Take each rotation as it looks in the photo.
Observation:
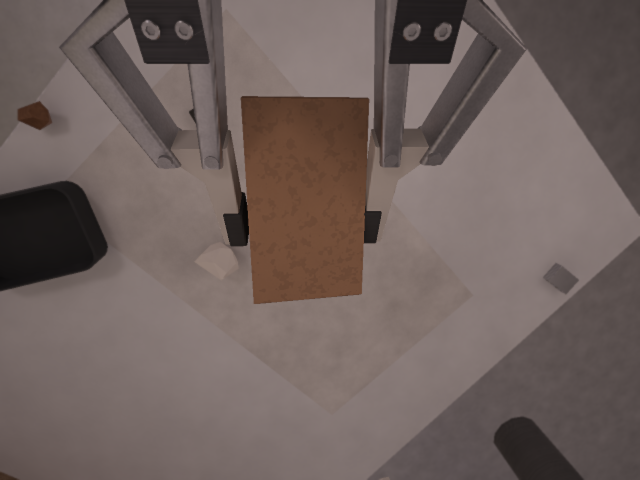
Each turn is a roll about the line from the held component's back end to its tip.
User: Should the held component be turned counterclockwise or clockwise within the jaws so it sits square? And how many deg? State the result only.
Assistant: 8 degrees clockwise
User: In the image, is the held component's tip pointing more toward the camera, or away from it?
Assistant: Away
